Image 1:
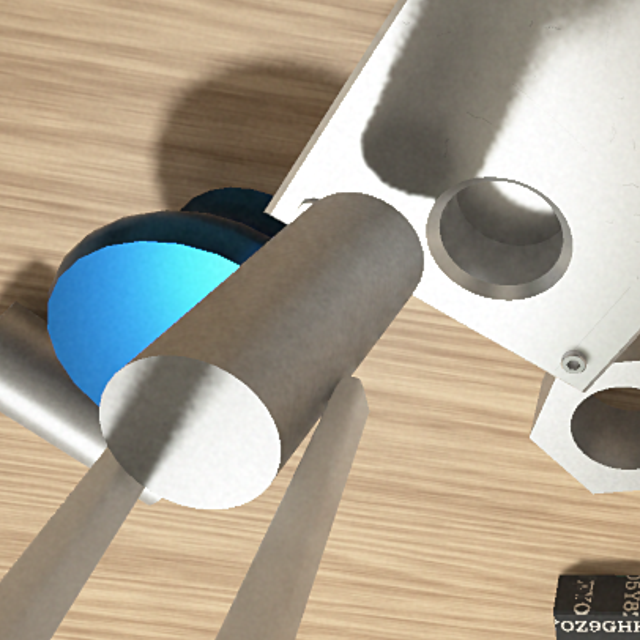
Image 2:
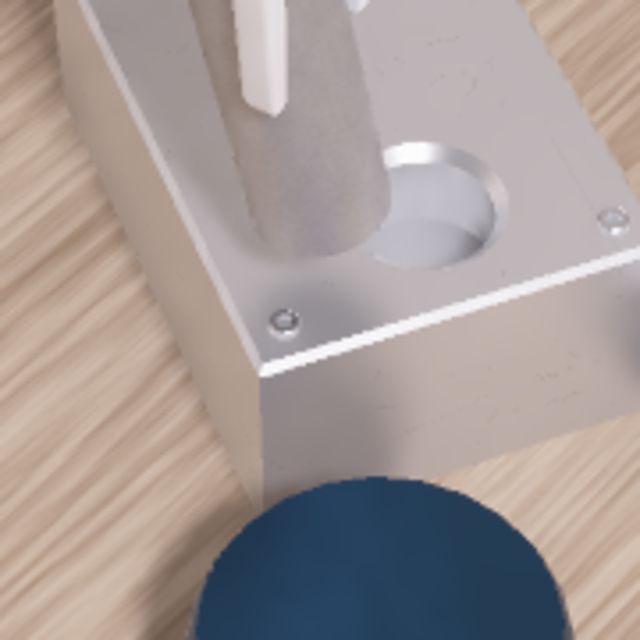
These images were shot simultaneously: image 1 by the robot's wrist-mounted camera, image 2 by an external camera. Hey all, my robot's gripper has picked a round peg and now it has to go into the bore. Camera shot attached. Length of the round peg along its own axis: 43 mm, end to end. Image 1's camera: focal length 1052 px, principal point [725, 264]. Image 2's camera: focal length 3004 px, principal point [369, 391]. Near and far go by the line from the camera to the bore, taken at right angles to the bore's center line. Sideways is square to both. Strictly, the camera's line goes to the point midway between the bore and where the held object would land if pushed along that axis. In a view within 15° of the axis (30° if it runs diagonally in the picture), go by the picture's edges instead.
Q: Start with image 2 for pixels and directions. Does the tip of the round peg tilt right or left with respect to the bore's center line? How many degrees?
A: Right, 10°
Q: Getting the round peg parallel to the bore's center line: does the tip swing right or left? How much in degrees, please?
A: Left, 10°
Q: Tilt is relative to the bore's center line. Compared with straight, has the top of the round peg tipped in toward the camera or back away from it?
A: It has tipped 2 degrees back away from the camera.
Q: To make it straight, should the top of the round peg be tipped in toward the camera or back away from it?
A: It should be tipped 2 degrees in toward the camera.
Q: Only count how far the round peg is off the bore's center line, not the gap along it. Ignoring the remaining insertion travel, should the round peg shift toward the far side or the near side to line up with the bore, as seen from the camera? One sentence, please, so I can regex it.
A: It should shift toward the far side.
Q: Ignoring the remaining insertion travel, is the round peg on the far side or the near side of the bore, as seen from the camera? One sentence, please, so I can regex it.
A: It is on the near side.
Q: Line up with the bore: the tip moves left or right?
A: Right
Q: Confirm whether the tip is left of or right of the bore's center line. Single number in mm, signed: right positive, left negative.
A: -12.9
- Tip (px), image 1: [359, 252]
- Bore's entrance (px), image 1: [499, 241]
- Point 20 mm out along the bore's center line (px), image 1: [472, 323]
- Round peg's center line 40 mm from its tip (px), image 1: [207, 416]
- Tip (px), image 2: [321, 204]
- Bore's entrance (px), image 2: [424, 205]
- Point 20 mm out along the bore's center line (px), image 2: [428, 98]
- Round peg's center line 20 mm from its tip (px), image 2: [291, 89]
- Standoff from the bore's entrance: 12.5 mm
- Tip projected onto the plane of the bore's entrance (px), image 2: [321, 269]
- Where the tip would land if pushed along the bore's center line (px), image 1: [385, 205]
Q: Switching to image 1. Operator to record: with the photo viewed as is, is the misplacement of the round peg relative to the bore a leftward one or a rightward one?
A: Leftward
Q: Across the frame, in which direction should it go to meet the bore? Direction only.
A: right
